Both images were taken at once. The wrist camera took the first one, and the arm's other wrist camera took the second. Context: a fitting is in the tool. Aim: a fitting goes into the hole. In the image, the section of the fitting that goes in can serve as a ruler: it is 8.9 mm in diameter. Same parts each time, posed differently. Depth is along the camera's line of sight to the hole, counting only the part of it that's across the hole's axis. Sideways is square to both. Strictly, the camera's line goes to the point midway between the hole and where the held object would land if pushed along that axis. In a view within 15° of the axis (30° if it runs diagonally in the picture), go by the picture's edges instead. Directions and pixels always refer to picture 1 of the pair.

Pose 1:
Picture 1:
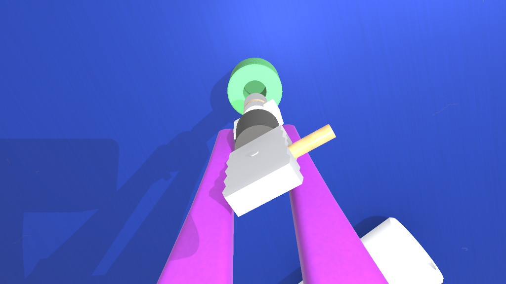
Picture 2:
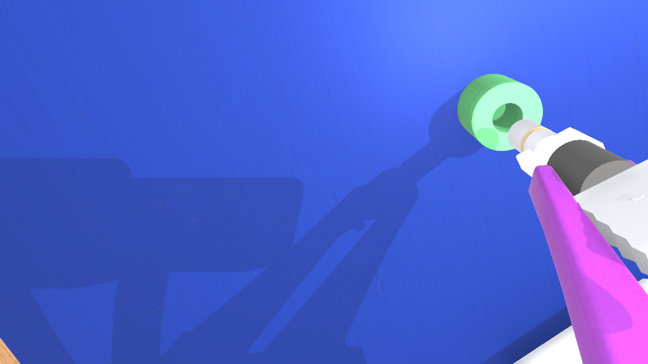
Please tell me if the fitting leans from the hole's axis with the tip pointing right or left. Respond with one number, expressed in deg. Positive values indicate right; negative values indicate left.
-1
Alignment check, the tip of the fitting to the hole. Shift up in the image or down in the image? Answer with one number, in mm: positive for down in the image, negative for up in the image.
-1.8
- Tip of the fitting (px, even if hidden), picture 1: (255, 104)
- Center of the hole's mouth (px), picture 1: (254, 92)

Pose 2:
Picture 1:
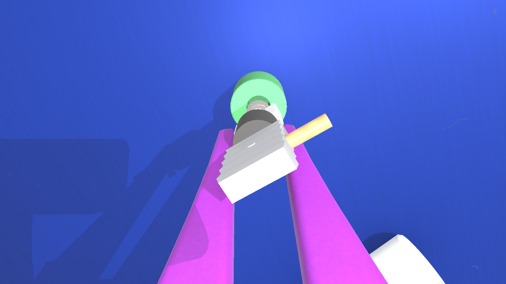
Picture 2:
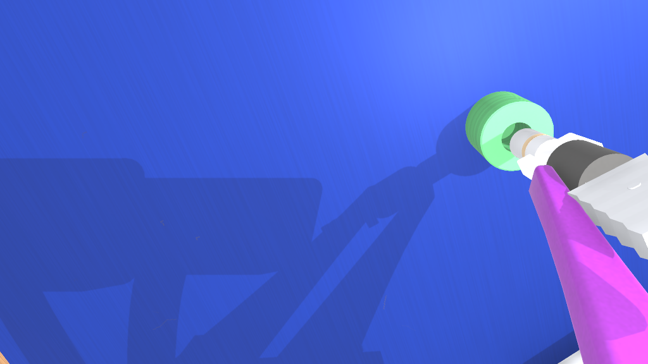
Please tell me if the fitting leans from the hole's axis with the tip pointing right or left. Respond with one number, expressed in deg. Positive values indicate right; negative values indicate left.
0
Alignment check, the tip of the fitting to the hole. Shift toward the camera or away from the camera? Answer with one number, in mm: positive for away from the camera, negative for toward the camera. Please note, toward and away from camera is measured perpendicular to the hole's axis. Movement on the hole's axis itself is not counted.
-0.1
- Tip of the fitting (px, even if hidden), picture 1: (258, 111)
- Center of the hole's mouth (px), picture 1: (258, 107)

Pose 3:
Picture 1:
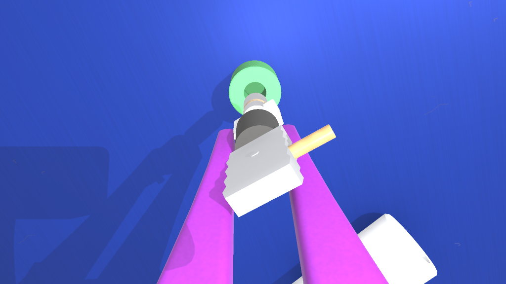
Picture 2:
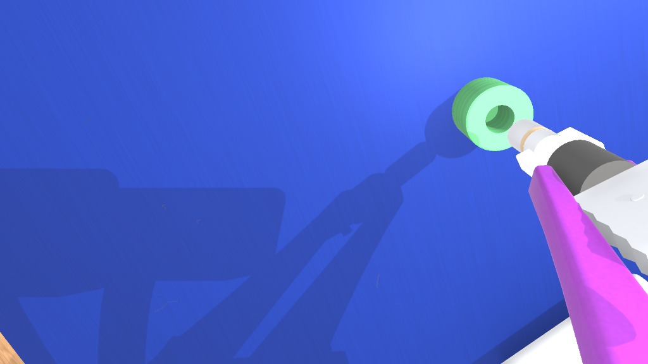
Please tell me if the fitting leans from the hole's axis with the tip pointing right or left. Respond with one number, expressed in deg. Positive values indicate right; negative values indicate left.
0
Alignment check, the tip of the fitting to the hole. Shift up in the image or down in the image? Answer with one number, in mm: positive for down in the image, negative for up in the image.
0.0
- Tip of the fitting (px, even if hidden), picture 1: (255, 104)
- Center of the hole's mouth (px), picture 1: (255, 93)

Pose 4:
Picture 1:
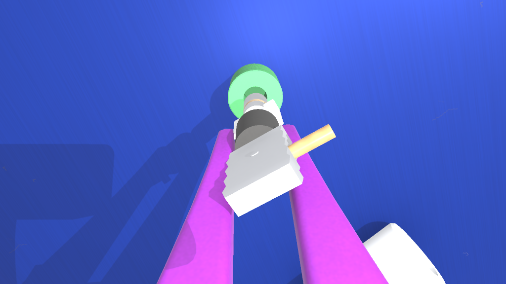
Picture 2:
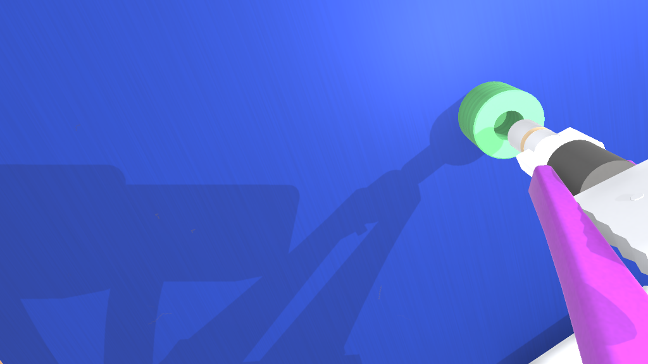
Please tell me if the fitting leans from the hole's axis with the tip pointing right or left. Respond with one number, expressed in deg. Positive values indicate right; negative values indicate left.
0
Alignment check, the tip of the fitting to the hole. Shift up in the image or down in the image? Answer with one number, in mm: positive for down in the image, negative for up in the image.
0.1
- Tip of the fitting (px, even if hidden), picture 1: (255, 104)
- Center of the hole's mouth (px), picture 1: (255, 98)

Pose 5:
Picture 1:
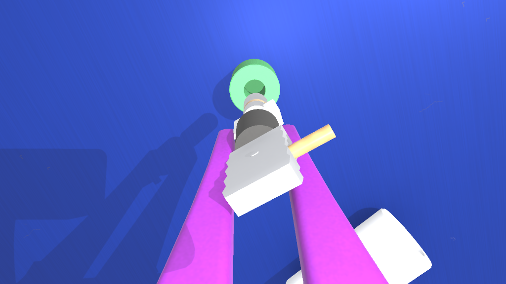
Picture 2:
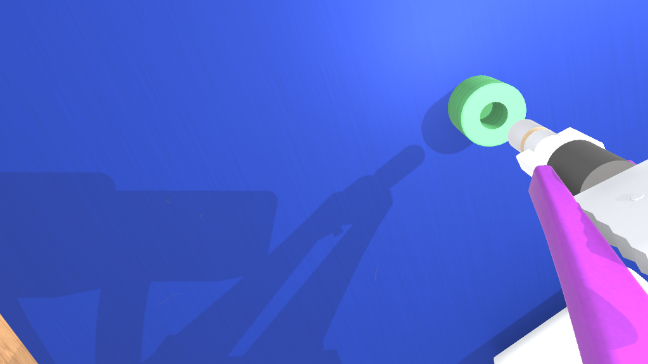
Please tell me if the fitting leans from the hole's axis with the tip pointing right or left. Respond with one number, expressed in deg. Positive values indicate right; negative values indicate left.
0
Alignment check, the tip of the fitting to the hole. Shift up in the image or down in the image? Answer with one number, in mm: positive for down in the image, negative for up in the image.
0.0
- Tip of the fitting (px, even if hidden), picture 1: (255, 104)
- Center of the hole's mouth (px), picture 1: (254, 90)

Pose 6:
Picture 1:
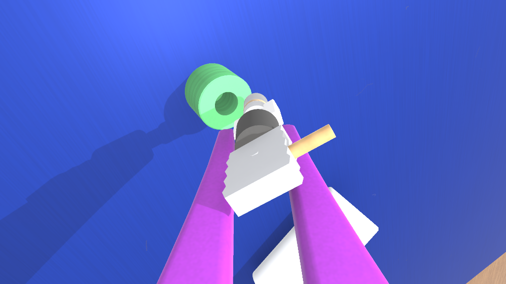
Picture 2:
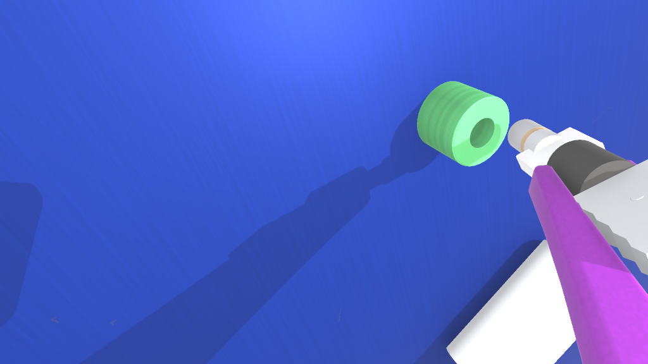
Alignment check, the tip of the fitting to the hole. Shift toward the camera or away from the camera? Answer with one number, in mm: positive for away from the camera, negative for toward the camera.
-5.7
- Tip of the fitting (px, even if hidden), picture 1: (255, 104)
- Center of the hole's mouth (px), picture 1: (226, 103)
